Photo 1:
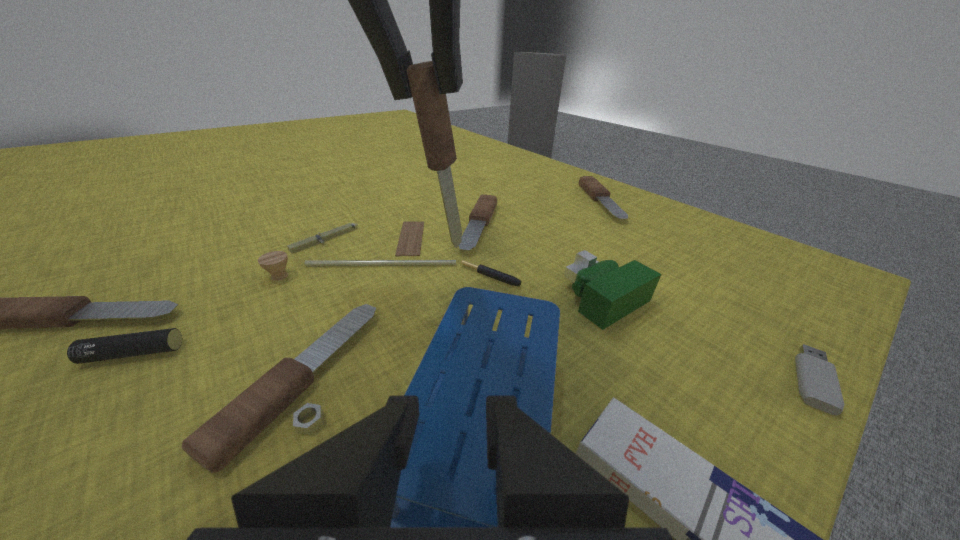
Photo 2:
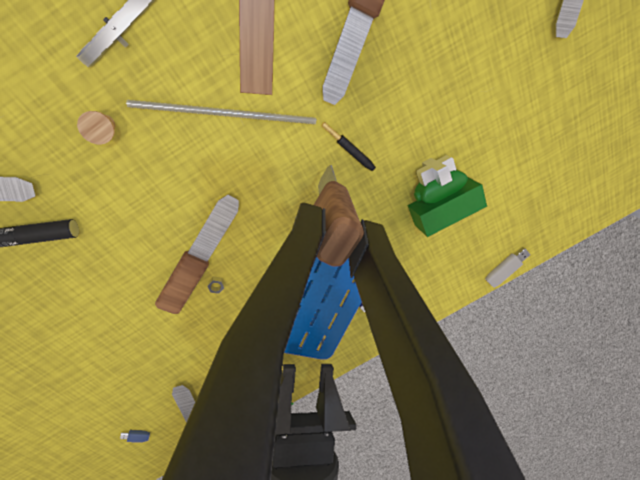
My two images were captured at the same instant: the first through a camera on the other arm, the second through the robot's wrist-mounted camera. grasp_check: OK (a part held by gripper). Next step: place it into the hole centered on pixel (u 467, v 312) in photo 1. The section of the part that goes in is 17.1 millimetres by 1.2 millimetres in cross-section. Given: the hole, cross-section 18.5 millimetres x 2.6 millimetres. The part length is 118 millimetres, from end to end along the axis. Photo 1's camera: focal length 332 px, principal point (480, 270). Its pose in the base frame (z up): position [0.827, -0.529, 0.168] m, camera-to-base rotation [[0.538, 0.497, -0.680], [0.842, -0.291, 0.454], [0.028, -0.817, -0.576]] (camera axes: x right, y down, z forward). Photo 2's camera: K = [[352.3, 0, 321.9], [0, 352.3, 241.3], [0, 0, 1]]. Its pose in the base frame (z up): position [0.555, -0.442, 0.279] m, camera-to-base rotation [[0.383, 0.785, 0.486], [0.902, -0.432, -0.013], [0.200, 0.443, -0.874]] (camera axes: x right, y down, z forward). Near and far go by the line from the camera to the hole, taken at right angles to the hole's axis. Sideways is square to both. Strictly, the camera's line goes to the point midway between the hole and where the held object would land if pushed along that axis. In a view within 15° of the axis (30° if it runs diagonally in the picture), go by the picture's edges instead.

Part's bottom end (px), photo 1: (458, 245)
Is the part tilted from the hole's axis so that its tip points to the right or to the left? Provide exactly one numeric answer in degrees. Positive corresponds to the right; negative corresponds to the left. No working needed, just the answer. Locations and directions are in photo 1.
8.9
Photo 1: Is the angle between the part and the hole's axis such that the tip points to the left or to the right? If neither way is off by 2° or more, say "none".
Right
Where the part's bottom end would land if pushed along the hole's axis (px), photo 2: (324, 172)
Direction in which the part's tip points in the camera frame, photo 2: [-0.05, -0.42, 0.90]
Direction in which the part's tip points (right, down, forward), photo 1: [0.13, 0.81, 0.57]
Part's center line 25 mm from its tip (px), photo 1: (452, 215)
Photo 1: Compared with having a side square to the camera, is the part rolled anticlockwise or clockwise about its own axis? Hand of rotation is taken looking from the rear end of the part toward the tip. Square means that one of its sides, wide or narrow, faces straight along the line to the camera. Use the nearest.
Clockwise
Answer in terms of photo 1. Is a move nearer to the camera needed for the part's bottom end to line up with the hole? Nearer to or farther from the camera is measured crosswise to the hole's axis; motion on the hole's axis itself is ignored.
Yes
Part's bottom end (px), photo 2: (324, 172)
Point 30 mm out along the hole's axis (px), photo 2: (327, 284)
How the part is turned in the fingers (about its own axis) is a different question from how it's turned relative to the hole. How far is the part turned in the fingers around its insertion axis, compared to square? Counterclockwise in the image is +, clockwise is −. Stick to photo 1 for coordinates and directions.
-12.8°
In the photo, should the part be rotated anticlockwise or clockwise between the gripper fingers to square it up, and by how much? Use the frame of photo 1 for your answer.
It should be rotated 12.8° anticlockwise between the fingers.
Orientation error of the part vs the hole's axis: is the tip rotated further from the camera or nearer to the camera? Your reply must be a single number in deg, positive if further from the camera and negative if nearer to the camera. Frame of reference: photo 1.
-0.7
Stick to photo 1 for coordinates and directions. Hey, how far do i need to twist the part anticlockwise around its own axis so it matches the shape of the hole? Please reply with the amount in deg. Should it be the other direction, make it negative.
6.9
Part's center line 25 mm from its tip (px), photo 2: (326, 182)
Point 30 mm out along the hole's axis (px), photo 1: (467, 270)
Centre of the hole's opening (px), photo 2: (319, 263)
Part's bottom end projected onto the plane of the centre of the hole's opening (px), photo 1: (458, 245)
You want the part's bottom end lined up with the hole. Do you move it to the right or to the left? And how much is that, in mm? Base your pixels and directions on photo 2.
34 mm left
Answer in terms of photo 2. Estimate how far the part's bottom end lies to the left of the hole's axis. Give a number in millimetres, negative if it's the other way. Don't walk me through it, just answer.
-34
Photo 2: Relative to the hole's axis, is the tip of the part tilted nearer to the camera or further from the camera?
Further
